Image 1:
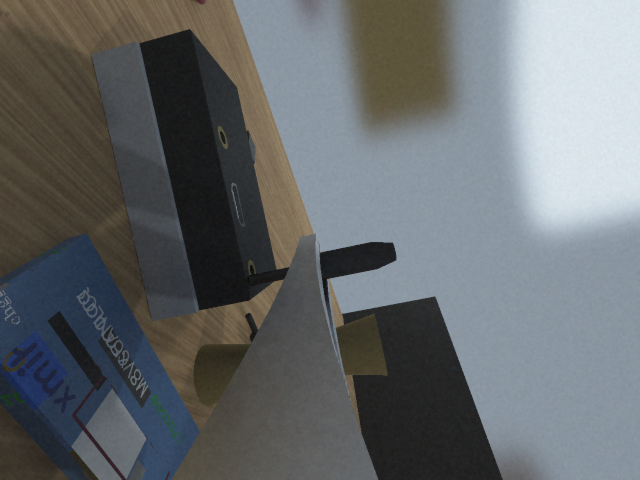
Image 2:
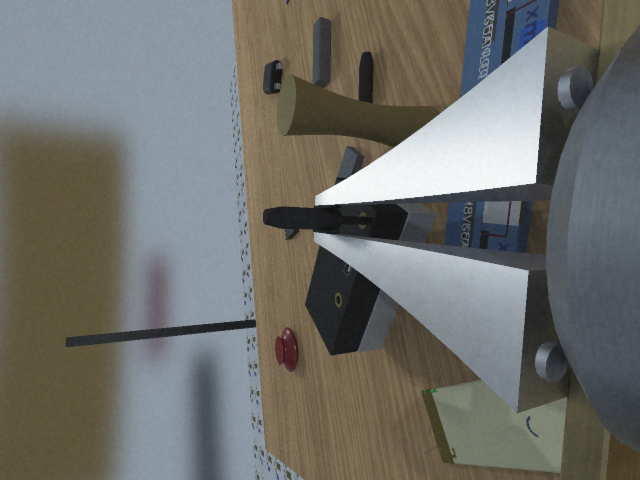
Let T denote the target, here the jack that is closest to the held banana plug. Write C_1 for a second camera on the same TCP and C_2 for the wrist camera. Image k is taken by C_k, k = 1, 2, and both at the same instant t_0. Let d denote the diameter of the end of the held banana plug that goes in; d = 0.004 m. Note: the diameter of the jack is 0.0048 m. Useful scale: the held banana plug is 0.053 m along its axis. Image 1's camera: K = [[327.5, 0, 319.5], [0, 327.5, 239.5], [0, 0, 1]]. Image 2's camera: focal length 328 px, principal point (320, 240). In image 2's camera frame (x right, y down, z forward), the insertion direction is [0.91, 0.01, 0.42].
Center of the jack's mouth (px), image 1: (252, 270)
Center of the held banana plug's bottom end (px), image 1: (249, 280)
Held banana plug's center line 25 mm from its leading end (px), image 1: (316, 267)
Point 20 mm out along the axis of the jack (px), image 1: (303, 260)
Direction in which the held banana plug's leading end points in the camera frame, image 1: [-0.97, 0.20, 0.09]
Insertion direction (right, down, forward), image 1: [-0.97, 0.20, 0.09]
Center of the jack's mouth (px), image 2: (362, 220)
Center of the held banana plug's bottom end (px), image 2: (369, 220)
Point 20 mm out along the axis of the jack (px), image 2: (327, 219)
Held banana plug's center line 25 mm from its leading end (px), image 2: (323, 219)
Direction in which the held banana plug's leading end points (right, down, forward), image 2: [0.91, 0.01, 0.42]
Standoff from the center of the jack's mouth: 0.1 mm
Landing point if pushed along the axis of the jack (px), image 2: (369, 220)
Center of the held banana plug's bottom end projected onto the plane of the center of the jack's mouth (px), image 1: (248, 280)
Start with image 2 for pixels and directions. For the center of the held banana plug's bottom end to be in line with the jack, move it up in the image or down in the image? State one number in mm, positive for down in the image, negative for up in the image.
0.0
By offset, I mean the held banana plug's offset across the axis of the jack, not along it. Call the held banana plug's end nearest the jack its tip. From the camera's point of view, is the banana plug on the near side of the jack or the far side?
The near side.
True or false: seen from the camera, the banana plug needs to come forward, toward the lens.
False
